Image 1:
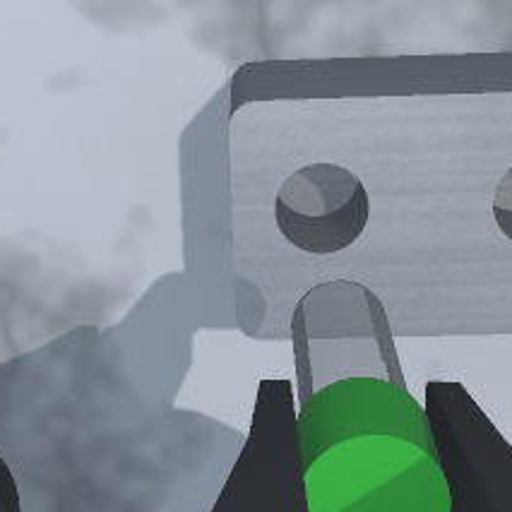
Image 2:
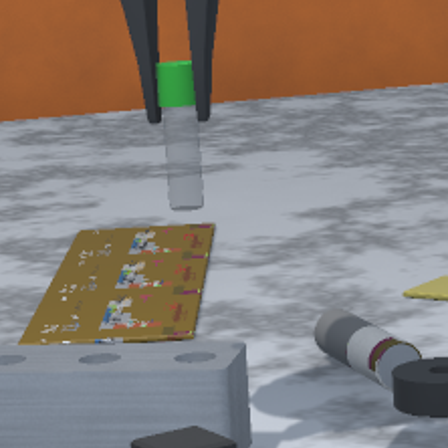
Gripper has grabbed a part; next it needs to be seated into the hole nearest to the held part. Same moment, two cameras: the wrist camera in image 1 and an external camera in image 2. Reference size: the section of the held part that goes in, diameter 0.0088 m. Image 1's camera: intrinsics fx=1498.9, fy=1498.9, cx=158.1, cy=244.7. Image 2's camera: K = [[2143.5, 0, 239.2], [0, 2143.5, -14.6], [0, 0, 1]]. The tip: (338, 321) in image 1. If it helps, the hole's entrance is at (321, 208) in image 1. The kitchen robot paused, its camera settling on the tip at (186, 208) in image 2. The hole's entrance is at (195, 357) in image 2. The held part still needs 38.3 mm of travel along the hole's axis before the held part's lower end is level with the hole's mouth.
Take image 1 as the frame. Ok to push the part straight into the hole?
Yes. It's lined up and straight, so push it straight in.
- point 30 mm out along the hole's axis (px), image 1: (336, 291)
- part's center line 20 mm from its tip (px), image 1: (354, 407)
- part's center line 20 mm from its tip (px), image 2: (181, 129)
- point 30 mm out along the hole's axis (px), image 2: (187, 240)
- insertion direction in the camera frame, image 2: [0.06, 1.00, 0.07]
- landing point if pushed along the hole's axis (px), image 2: (196, 357)
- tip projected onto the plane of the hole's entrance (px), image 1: (318, 210)
